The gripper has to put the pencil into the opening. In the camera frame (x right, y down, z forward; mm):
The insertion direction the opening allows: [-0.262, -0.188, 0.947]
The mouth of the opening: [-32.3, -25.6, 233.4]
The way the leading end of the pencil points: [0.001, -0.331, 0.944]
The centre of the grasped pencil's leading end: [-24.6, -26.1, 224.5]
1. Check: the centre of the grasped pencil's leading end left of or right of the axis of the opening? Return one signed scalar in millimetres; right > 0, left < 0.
+5

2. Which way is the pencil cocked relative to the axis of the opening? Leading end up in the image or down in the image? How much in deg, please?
8 degrees up

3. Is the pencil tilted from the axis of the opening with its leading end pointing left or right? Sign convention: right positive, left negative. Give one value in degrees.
+15
